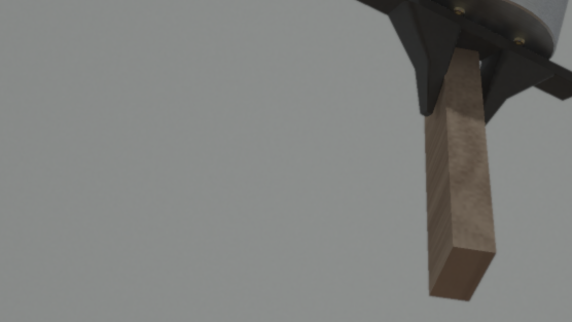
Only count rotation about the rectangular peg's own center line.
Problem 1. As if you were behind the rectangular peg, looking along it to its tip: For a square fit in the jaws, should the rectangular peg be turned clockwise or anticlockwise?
Anticlockwise

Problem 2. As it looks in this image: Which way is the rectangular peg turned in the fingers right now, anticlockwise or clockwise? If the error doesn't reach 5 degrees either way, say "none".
Anticlockwise

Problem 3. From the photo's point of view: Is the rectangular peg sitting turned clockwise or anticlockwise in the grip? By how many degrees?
Anticlockwise, 16 degrees
